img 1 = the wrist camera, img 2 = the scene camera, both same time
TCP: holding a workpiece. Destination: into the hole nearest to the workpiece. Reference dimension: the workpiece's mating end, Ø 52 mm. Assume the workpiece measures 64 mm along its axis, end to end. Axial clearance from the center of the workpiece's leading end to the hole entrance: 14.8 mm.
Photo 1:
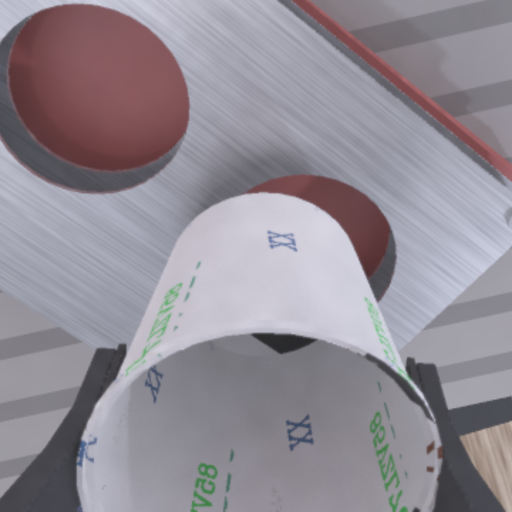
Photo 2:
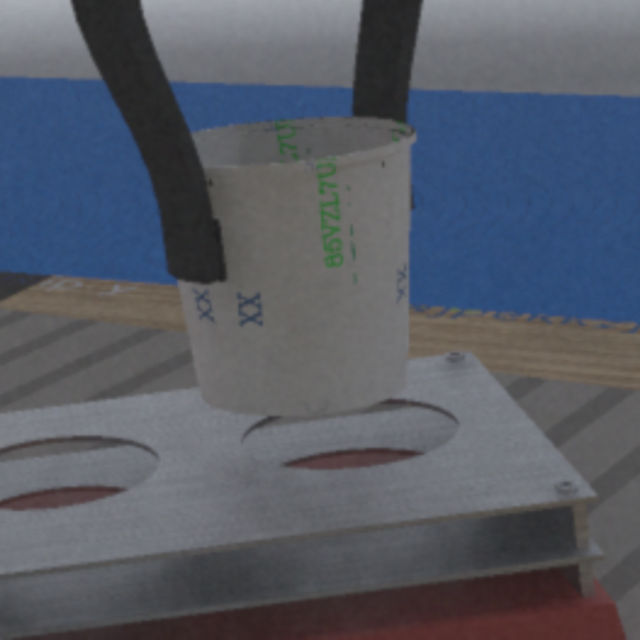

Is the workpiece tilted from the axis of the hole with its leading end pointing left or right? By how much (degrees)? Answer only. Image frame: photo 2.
1.2° left
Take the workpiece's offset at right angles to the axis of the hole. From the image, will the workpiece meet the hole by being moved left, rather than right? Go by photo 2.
No
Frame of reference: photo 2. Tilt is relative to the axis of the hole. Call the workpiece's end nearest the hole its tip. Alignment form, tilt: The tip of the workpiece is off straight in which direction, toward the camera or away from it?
The tip is off straight by 2.0° toward the camera.
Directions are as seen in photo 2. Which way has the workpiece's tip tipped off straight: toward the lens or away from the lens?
Toward the lens, by 2.0°.
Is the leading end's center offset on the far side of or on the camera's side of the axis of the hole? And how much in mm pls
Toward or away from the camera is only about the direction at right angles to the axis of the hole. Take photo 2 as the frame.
5.8 mm to the camera's side
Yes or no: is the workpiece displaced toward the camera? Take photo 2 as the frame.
Yes
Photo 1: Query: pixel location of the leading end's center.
(263,278)
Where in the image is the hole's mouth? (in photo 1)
(303,258)
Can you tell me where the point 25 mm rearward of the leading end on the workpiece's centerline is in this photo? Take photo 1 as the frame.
(263,339)
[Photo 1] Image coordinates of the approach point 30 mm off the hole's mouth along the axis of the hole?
(304,325)
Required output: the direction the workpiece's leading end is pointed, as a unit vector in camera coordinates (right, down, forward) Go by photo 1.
[-0.05, -0.31, 0.95]
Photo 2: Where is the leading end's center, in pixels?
(303,387)
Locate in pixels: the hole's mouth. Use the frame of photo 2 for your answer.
(348,432)
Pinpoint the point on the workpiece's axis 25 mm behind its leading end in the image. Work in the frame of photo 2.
(294,290)
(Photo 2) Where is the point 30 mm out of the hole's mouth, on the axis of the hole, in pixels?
(335,319)
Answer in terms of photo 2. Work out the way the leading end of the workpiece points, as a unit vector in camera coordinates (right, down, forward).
[0.11, 0.99, 0.10]
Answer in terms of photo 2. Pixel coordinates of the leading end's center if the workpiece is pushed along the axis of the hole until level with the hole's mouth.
(310,442)
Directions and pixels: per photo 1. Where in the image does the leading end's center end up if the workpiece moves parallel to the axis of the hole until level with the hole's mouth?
(266,248)
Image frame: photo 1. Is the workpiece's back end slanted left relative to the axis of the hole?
no
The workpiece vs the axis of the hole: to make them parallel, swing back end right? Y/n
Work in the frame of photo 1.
no
